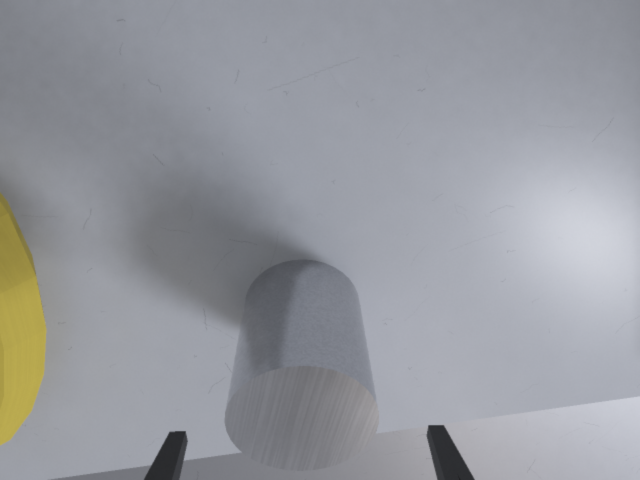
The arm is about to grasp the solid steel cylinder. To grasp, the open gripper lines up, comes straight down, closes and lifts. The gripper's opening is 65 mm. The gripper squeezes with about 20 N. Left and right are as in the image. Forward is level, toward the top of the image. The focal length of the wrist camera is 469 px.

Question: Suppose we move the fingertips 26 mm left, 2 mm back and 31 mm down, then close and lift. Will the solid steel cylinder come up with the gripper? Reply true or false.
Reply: false

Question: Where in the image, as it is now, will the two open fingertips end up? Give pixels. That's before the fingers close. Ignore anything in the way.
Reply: (127, 361) and (326, 357)

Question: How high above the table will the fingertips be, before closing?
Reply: 24 mm

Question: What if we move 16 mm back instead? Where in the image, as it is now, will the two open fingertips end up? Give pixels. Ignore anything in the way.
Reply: (194, 473) and (421, 468)

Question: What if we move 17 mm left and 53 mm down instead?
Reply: (172, 312) and (349, 309)
